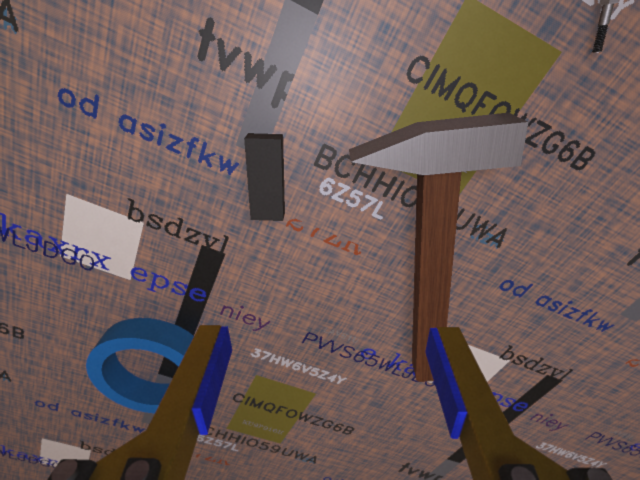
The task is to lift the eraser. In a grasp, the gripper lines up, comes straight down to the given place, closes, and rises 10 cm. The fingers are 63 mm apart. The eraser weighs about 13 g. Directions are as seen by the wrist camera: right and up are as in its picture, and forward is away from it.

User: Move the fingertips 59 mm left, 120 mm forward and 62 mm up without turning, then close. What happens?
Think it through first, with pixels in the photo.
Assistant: Open fingertips: (185, 193) and (281, 193)
Their height above the table: 19 mm
Way in: clear.
Between the pads: nothing. They close 6 mm short of it.
Answer: The fingers miss it, and close on air.
